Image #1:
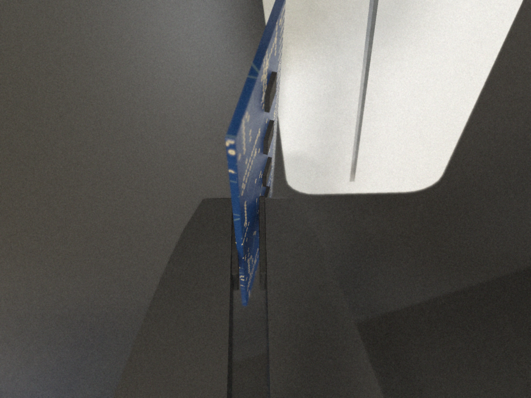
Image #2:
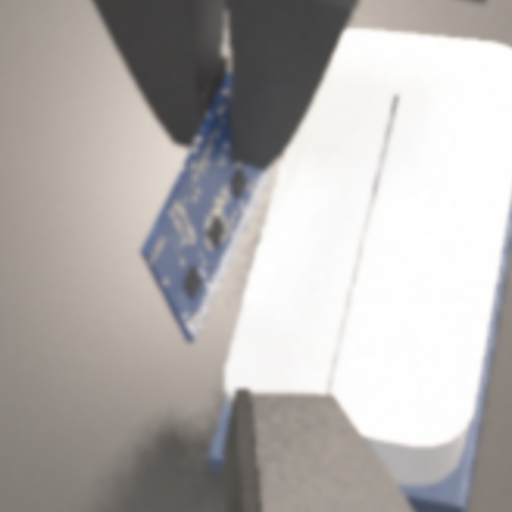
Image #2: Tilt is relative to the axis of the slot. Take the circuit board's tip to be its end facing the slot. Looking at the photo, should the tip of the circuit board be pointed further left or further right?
It should be pointed further left.
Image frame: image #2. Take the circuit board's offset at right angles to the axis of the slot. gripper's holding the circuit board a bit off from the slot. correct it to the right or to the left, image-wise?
to the right
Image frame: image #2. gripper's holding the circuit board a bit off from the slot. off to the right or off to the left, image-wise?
to the left
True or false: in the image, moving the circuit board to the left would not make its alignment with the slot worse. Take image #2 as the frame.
False
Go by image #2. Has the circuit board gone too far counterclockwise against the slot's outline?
No
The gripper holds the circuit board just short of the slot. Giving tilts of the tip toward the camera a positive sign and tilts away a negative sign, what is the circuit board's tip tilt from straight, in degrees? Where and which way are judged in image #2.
+3.5°
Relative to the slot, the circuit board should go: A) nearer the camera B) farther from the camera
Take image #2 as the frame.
A
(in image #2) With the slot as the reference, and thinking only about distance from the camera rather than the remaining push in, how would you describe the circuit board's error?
Further from the camera than the target
